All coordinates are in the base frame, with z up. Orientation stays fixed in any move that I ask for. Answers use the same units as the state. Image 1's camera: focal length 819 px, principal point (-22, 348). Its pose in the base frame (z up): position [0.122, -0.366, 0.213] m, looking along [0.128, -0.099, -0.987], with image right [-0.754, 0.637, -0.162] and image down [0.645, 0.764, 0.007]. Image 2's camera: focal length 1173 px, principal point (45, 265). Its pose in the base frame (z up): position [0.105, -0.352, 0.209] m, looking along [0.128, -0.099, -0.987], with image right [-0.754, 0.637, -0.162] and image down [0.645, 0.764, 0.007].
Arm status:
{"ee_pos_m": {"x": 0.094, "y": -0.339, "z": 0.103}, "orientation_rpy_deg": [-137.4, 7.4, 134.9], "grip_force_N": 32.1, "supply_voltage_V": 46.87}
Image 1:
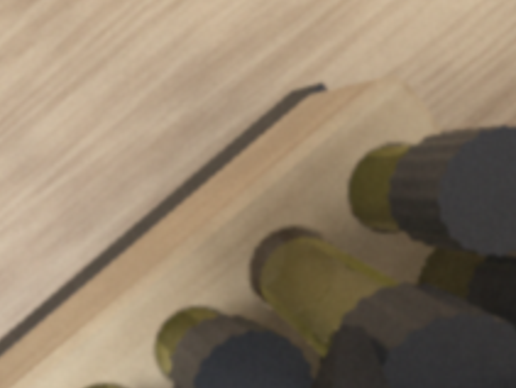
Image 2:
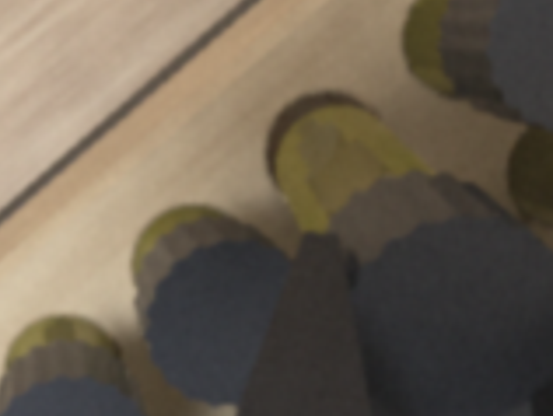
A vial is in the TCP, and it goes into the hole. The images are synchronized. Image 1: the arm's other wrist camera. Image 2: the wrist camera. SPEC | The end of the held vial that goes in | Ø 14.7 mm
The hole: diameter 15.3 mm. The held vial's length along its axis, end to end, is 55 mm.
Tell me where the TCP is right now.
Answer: {"x": 0.094, "y": -0.339, "z": 0.103}
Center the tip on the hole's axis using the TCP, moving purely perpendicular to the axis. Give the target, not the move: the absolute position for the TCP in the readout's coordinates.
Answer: {"x": 0.093, "y": -0.340, "z": 0.103}
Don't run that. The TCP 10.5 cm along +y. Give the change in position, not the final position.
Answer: {"x": 0.000, "y": 0.105, "z": 0.000}
